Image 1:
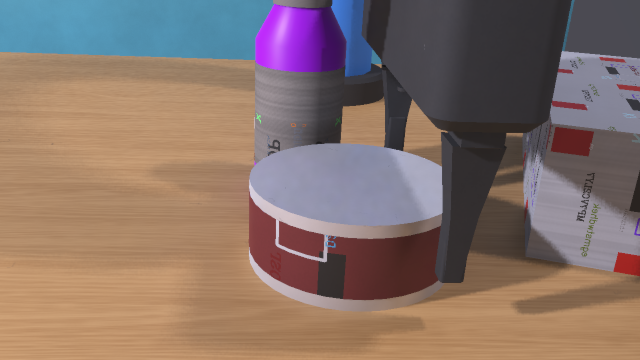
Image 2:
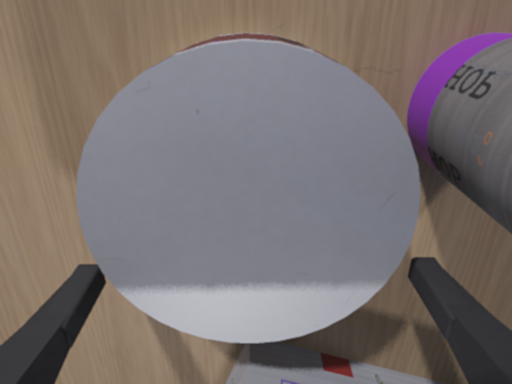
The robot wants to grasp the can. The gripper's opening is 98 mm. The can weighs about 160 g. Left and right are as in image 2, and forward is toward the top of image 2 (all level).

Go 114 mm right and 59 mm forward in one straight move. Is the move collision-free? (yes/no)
no
